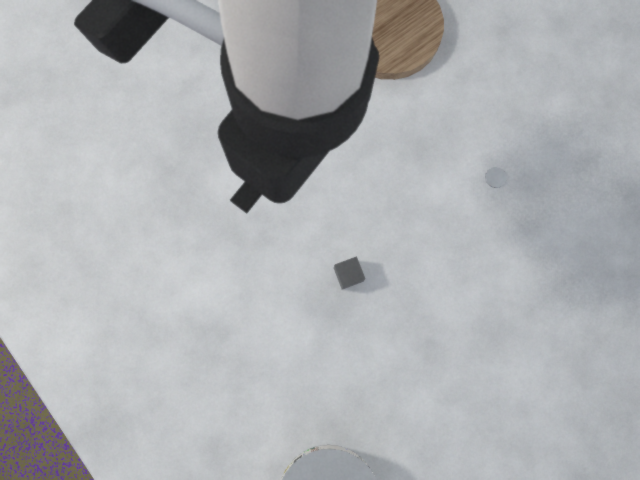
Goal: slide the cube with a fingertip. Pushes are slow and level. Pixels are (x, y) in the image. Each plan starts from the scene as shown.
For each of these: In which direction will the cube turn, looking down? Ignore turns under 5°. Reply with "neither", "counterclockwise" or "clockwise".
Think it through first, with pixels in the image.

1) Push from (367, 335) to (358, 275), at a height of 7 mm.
Center of mass: (349, 273)
Looking along the push, its line passes 8 mm right of the center of mass.
Pushing on the right turns it counterclockwise.
Answer: counterclockwise

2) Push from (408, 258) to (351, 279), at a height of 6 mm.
Center of mass: (349, 273)
Looking along the push, its line passes 6 mm left of the center of mass.
Pushing on the left turns it clockwise.
Answer: clockwise

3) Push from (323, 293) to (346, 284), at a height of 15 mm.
Center of mass: (349, 273)
Looking along the push, its line passes 9 mm right of the center of mass.
Pushing on the right turns it counterclockwise.
Answer: counterclockwise
